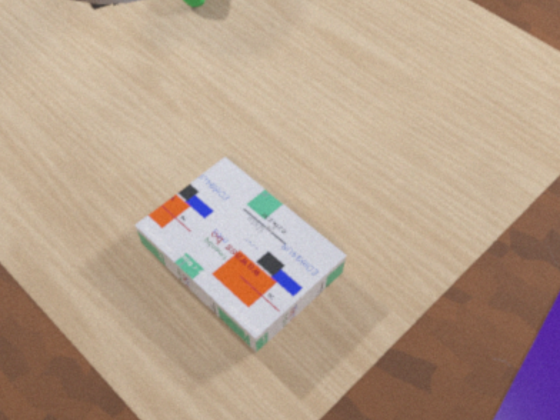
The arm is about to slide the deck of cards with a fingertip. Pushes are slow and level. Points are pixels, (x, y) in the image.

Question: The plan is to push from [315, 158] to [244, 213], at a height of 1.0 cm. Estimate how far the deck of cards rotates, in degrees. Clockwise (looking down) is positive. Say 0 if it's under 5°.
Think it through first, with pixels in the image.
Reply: In the image, it goes mostly left.
The center of mass is at [239, 249].
The push's line passes above the center of mass.
Pushing left, above the center of mass, turns it counterclockwise.
Answer: -13
